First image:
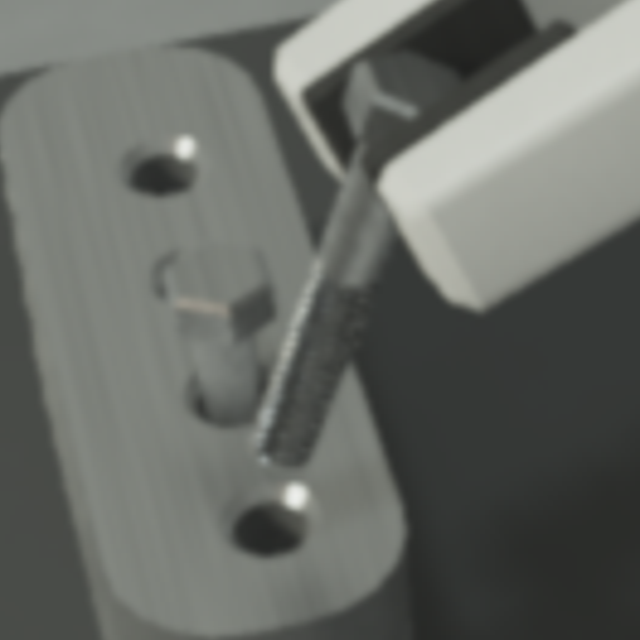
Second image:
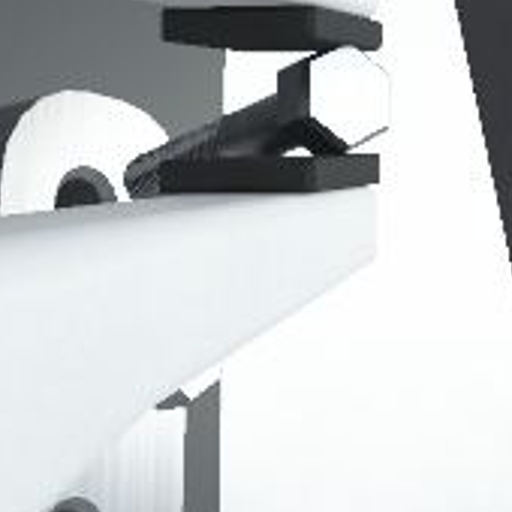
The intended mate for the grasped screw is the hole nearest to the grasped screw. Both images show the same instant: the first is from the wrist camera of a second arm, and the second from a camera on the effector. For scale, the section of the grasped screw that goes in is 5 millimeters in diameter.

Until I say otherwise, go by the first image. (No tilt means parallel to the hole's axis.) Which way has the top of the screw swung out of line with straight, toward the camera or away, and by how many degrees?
Away from the camera, 4°
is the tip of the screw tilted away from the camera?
no
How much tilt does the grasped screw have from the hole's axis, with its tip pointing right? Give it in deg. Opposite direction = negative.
-21
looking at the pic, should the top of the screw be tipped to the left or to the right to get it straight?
left
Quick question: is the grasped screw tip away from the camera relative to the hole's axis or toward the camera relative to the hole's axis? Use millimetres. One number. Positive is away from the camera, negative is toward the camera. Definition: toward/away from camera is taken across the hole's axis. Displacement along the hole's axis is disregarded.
-0.9
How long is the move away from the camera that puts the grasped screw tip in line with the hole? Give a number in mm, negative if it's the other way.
0.9
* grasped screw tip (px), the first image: [279, 450]
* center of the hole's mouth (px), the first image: [270, 520]
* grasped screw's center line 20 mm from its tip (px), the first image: [358, 242]
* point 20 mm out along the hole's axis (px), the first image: [249, 330]
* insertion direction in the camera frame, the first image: [0.05, 0.68, 0.73]
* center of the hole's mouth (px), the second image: [87, 207]
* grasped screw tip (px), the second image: [147, 180]
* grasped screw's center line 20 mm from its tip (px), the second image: [257, 133]
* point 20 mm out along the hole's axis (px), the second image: [258, 171]
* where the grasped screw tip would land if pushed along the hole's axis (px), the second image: [79, 195]
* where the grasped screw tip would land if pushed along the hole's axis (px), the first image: [287, 526]
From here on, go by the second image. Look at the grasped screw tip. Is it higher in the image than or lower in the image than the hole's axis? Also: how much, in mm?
1.3 mm higher
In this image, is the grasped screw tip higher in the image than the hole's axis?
yes
